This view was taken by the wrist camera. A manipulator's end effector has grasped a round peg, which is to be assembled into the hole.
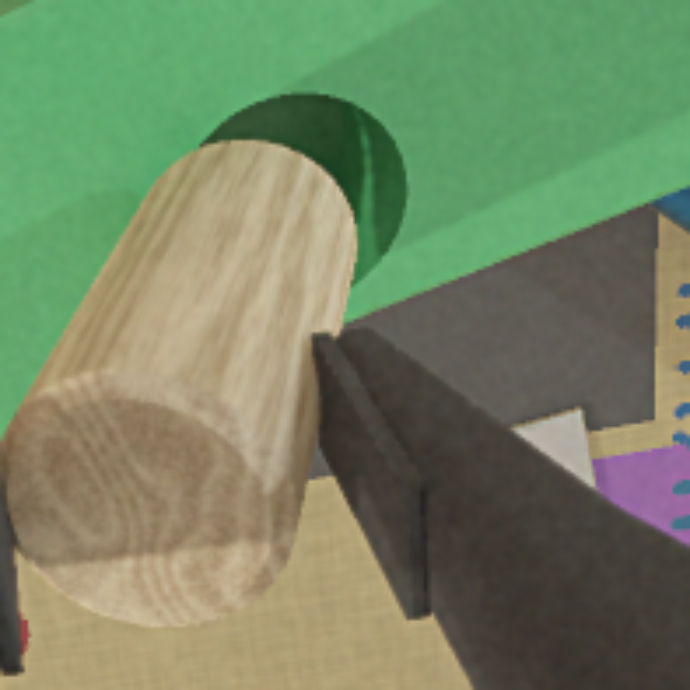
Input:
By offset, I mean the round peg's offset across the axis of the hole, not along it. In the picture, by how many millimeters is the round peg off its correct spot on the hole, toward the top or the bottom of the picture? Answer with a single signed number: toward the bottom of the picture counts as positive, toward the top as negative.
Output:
+2 mm
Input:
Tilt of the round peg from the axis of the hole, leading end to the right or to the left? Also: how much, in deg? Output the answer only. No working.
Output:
Right, 19°
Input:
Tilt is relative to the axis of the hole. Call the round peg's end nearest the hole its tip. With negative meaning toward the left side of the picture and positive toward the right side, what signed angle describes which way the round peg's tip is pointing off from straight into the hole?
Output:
+19°
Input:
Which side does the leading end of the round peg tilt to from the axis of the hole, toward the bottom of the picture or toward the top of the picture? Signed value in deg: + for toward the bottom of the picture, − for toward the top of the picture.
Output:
-3
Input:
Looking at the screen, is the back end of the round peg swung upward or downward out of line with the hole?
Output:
downward
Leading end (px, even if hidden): (245, 238)
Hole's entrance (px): (290, 205)
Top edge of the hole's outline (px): (306, 92)
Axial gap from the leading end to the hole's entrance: 8 mm
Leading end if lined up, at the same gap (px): (302, 223)
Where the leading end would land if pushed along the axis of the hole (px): (235, 219)
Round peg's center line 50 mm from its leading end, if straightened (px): (341, 406)
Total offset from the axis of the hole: 8 mm
